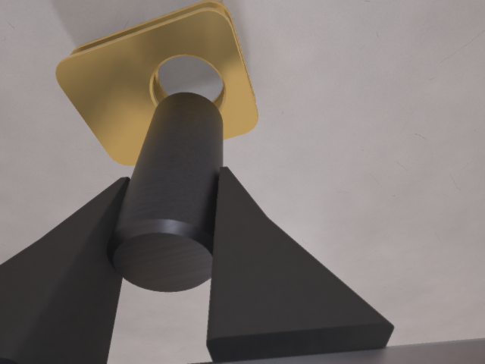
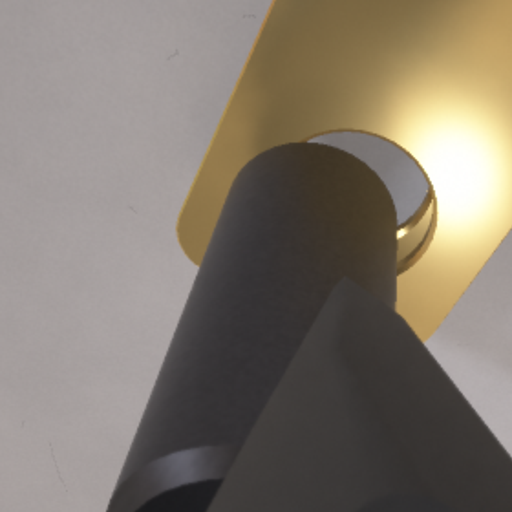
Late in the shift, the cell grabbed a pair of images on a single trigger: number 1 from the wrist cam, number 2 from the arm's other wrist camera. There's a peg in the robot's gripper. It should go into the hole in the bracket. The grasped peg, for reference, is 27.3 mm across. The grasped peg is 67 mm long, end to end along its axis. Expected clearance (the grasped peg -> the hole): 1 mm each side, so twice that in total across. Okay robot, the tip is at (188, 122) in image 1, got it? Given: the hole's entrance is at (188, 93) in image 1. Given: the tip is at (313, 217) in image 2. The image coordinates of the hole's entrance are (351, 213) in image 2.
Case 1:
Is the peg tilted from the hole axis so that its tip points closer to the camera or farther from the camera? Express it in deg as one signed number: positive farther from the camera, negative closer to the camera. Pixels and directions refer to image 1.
0
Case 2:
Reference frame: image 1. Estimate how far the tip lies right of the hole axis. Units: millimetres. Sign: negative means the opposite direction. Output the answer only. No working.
+2.3
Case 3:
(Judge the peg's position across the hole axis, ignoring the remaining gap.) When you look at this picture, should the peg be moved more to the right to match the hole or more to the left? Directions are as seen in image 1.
left
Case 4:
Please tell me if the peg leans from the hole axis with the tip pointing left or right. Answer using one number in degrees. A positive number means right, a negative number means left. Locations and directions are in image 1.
0
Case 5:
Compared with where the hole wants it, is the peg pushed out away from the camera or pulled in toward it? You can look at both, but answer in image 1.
Pushed out
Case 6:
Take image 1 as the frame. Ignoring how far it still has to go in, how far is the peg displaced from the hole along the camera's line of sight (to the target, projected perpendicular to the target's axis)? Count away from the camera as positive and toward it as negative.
+7.0 mm
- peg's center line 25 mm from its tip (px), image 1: (182, 159)
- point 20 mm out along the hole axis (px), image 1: (183, 116)
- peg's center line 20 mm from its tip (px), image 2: (301, 285)
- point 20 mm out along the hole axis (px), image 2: (344, 273)
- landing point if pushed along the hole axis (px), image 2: (319, 186)
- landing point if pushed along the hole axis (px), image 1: (191, 109)
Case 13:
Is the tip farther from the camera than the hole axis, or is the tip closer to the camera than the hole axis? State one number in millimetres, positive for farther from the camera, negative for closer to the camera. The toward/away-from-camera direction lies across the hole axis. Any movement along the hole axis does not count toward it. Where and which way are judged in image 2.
-4.0
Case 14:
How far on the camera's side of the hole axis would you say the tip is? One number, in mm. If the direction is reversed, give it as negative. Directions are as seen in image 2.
+4.0
